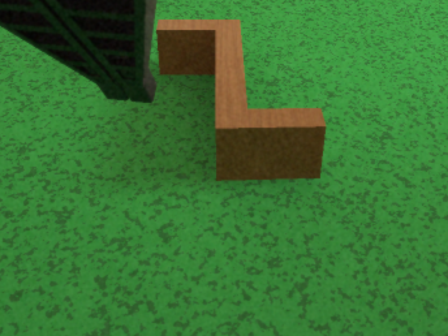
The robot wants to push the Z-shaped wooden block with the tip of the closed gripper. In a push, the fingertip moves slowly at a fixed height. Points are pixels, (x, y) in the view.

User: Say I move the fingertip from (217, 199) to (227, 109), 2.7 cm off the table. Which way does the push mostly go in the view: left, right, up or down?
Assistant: up

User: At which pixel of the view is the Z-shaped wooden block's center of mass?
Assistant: (229, 89)

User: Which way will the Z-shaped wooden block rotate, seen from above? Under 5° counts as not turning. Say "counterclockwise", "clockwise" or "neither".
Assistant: neither
